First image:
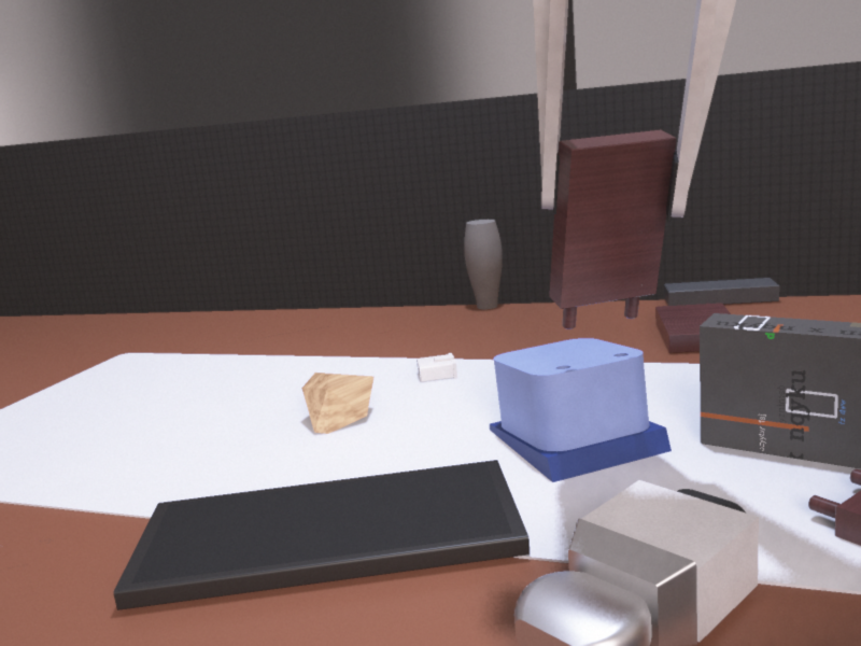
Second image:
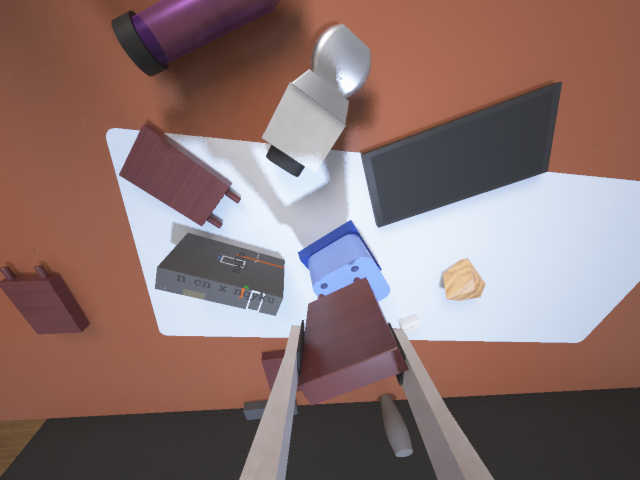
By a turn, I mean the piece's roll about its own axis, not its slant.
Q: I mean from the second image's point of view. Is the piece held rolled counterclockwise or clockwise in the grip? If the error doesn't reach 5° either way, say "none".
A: Counterclockwise

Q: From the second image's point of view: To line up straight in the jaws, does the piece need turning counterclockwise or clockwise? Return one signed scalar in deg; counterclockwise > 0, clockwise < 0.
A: -28
